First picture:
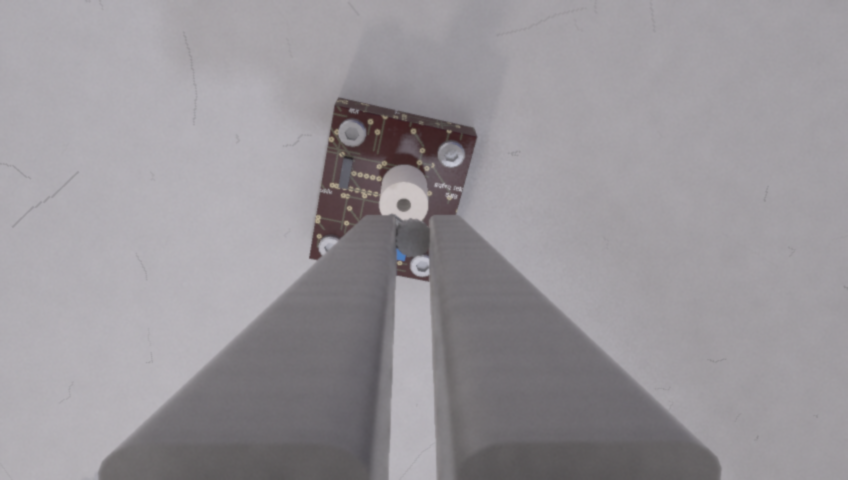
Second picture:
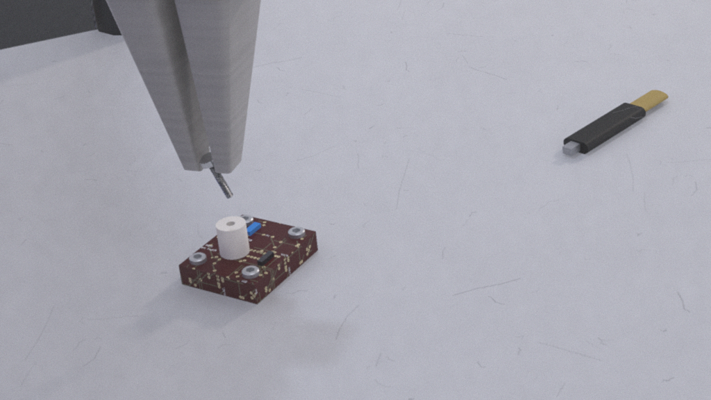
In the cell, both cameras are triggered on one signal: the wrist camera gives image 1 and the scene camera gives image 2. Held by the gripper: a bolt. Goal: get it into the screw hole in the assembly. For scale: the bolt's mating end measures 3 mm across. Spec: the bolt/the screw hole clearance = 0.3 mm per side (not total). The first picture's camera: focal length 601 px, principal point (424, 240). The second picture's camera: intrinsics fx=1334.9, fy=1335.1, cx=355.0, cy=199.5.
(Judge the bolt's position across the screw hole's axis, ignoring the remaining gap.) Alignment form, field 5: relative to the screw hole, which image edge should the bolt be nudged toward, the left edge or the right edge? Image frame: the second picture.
Left edge

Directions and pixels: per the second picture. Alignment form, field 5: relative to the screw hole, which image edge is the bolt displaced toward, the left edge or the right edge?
Right edge

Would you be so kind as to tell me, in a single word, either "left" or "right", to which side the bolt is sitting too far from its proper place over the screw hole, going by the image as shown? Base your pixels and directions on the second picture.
right

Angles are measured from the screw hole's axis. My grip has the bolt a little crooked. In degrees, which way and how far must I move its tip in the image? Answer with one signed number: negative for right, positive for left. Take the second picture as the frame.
19°

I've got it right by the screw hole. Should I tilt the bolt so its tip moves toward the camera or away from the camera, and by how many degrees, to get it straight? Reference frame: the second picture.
Tip toward the camera, 4°

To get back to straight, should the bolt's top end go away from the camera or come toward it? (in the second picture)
Away

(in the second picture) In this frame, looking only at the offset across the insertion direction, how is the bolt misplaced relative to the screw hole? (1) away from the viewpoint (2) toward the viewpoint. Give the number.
2

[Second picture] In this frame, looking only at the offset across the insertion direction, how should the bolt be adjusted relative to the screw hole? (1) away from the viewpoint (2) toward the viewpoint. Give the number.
1
